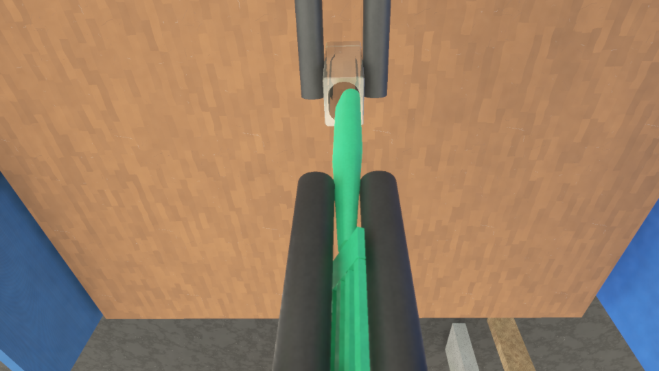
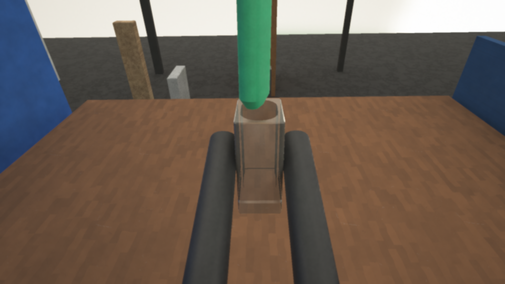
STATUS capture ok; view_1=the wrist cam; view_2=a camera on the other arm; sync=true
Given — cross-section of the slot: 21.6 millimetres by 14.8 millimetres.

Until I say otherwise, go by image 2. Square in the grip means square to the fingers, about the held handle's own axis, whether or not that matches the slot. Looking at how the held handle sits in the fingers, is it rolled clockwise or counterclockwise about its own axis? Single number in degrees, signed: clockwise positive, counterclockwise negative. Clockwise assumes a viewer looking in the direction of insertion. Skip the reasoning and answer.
25
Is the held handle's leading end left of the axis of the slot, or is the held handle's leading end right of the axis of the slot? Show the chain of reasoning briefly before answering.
Leading end at (254, 105), slot at (259, 109)
Gap along the axis ≈ 3.2 mm
Pushed straight in, it lands at (254, 112)
Its miss has a component of 4.5 px left
Scale that way ≈ 2.54 px/mm
Offset = 4.5 / 2.54 = 1.8 mm
Final answer: left
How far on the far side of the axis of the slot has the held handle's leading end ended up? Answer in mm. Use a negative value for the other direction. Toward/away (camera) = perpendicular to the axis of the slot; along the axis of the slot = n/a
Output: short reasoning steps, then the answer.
Image 2: leading end at (254, 105), slot at (259, 109)
Image 1: leading end at (347, 99), slot at (343, 103)
Let g be the gap along the axis, d the offset away from image 2's camera, and s the offset to the right in image 2
s ≈ -1.8 mm
In image 2 it looks 1.6 mm out along the axis: 0.93 g + 0.38 d = 1.6
In image 1 it looks -1.7 mm out along the axis: 0.49 g + 0.87 d + 0.02 s = -1.7
Solving: g = 3.2 mm, d = -3.7 mm
Final answer: -3.7
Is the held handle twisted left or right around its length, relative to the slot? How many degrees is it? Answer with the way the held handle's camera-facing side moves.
left, 25°
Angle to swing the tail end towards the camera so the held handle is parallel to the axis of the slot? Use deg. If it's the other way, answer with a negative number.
0
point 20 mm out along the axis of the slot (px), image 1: (344, 126)
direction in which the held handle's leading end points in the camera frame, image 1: [0.03, -0.67, 0.75]
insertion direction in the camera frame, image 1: [0.02, -0.67, 0.75]
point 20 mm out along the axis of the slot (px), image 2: (258, 58)
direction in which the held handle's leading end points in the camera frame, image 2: [0.00, 0.87, 0.48]
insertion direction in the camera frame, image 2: [0.01, 0.88, 0.48]
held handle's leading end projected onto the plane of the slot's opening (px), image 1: (347, 95)
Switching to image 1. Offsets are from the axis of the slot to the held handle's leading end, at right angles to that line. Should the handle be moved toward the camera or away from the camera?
away from the camera
